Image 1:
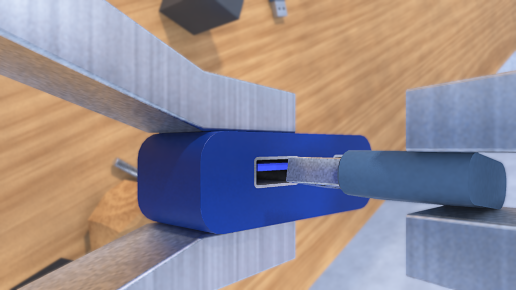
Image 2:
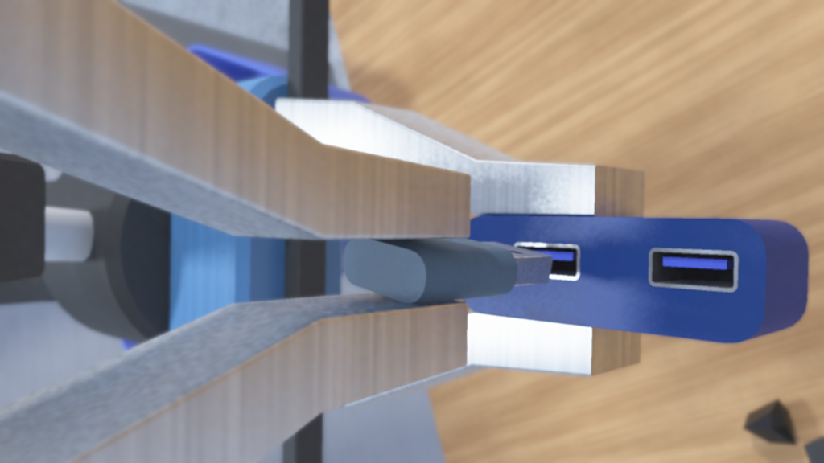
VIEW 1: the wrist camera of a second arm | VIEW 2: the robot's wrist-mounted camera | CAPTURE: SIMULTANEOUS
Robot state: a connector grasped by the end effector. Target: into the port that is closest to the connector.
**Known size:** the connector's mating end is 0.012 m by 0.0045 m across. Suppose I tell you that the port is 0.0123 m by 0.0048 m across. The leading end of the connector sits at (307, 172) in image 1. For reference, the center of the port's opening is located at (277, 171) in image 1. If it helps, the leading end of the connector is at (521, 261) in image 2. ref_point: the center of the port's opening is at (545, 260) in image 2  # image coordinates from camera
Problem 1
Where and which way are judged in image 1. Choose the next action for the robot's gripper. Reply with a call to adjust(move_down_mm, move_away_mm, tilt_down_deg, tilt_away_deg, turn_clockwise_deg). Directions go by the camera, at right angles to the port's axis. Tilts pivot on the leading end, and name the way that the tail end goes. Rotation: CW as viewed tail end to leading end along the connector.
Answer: adjust(0.0, 0.0, 0, 0, -9)
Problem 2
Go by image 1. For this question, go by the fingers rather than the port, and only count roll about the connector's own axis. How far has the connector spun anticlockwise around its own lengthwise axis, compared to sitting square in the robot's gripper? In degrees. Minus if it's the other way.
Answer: -9
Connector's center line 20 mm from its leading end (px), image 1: (408, 178)
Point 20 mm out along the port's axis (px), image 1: (367, 176)
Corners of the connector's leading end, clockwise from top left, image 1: (287, 156), (326, 164), (324, 187), (285, 181)
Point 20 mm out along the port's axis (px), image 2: (472, 264)
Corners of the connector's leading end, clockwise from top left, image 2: (494, 241), (553, 255), (549, 283), (490, 267)
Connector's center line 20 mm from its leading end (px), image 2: (440, 265)
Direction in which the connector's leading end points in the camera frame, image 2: [0.69, 0.00, 0.73]
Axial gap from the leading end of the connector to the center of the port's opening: 7.3 mm
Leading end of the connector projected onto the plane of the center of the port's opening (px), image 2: (545, 260)
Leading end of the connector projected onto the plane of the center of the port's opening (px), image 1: (277, 171)
